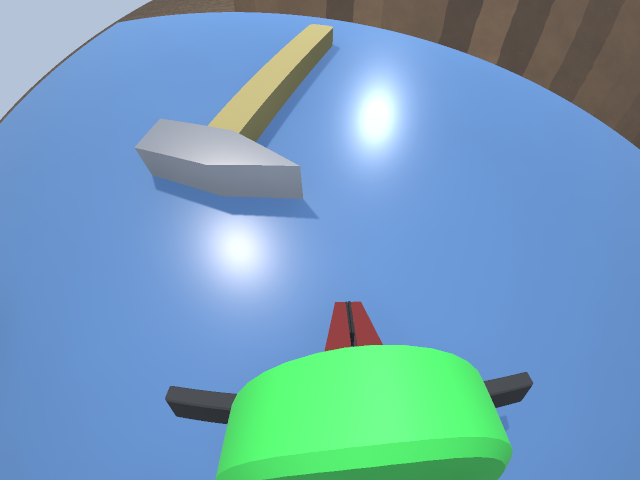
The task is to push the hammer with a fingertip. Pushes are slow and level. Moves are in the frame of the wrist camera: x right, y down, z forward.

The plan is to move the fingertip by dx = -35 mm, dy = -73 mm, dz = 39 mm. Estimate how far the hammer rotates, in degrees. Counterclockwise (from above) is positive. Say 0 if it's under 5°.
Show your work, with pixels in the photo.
The push goes from [347, 308] to [276, 156].
In the photo, it goes mostly up.
The center of mass is at [213, 146]. Projected to the push's height, it's at [216, 154].
The push's line passes right of the center of mass.
Pushing up, right of the center of mass, turns it counterclockwise.
Answer: 24

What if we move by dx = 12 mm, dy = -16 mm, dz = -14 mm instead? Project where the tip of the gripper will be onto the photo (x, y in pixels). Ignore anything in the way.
[384, 272]
